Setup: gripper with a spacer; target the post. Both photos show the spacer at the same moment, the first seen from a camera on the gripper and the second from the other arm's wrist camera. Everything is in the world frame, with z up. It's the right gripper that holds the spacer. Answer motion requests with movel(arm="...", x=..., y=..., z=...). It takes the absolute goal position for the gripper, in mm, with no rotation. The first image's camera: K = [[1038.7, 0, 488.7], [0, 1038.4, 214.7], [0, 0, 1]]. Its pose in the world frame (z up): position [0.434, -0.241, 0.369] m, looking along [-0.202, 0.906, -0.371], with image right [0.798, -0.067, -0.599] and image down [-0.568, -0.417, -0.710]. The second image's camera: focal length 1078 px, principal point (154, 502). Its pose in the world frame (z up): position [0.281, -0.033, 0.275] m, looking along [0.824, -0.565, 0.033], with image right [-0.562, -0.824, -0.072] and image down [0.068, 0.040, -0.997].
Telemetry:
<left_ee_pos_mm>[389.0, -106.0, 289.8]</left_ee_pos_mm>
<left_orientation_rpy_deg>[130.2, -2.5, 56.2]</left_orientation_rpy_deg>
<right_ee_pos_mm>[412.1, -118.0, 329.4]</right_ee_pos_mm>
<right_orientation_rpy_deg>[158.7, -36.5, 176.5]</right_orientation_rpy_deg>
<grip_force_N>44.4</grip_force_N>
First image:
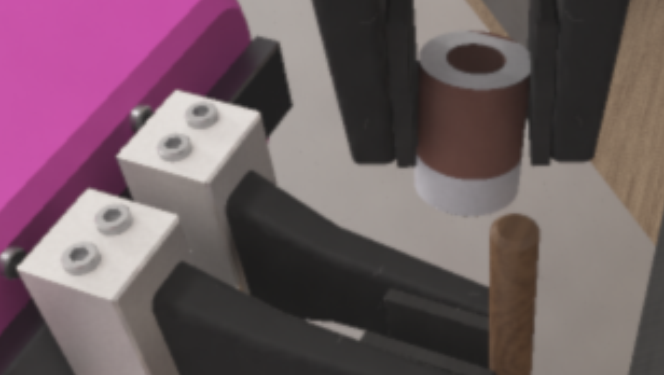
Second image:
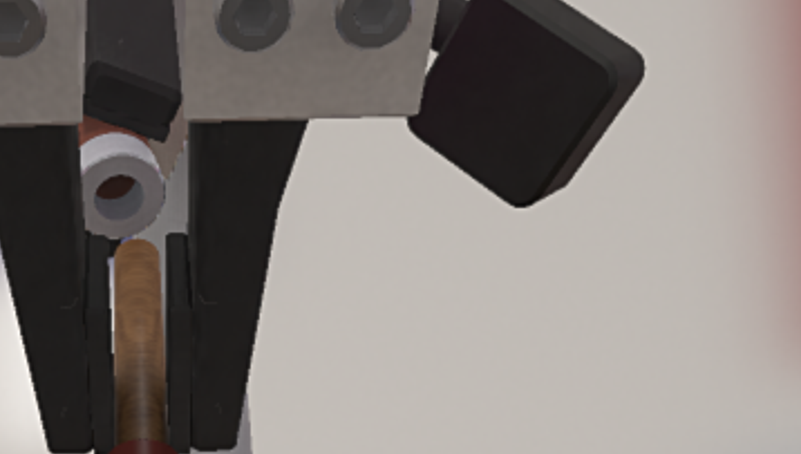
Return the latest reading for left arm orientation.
[130.2, -2.5, 56.2]
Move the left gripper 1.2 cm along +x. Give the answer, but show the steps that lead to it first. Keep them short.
Now at [389.0, -106.0, 289.8]
Move by [12.0, 0.0, 0.0]
x: 389.0 + 12.0 = 401.0
y: -106.0 + 0.0 = -106.0
z: 289.8 + 0.0 = 289.8
=> movel(arm="left", x=401.0, y=-106.0, z=289.8)
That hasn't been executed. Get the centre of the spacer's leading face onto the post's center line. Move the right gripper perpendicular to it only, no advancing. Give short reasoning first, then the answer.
Now at [412.1, -118.0, 329.4]
Move by [3.6, -4.9, -5.1]
x: 412.1 + 3.6 = 415.7
y: -118.0 - 4.9 = -122.9
z: 329.4 - 5.1 = 324.3
=> movel(arm="right", x=415.7, y=-122.9, z=324.3)
